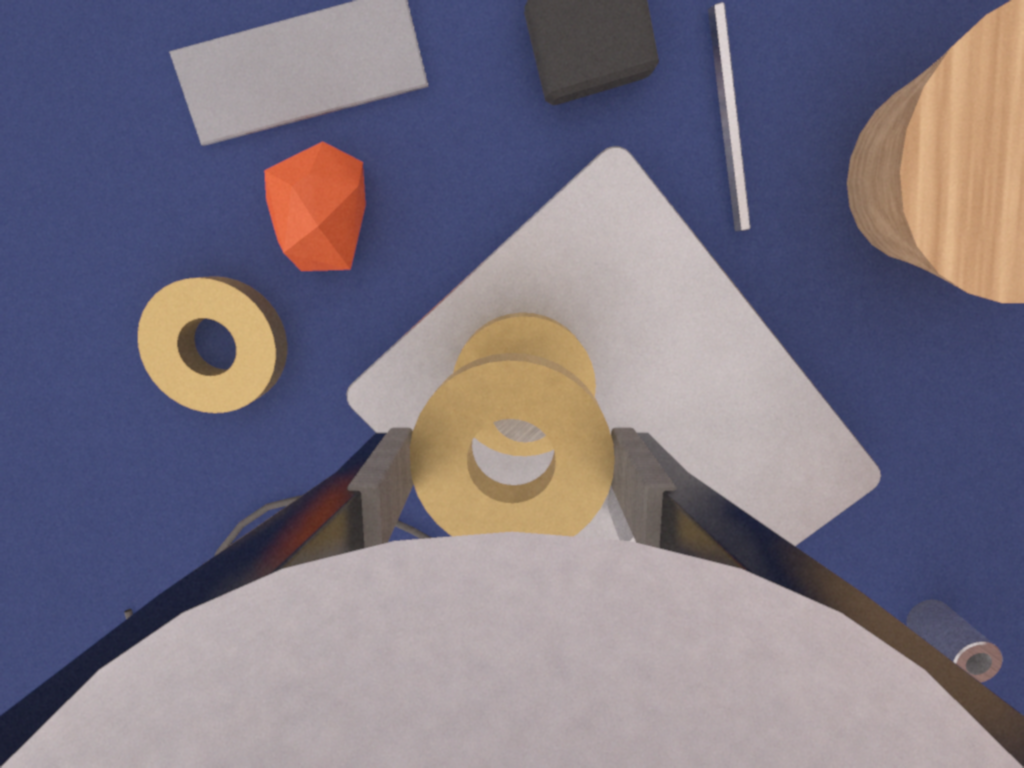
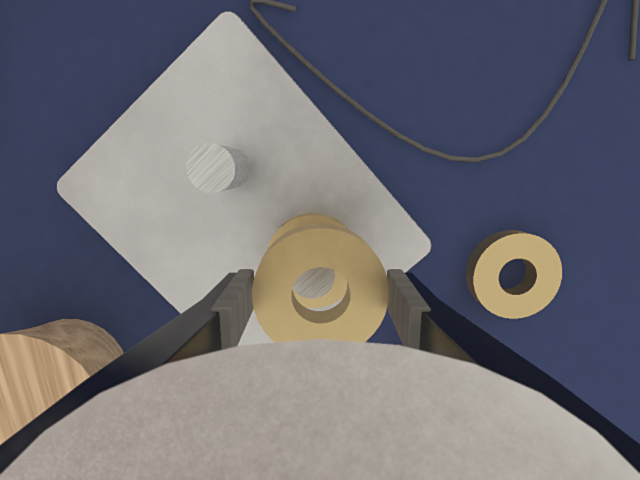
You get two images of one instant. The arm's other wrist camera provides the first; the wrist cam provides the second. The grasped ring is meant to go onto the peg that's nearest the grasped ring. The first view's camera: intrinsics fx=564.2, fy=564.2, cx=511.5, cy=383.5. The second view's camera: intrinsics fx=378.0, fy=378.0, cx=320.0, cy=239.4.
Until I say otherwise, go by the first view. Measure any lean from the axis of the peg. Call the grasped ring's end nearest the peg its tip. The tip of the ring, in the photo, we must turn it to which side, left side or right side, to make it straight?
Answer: left
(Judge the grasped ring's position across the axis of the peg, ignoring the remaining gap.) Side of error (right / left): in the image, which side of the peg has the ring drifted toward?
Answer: Left
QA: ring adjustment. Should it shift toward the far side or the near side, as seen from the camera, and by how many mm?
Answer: Near side, 3.3 mm
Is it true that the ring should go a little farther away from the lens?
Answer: No
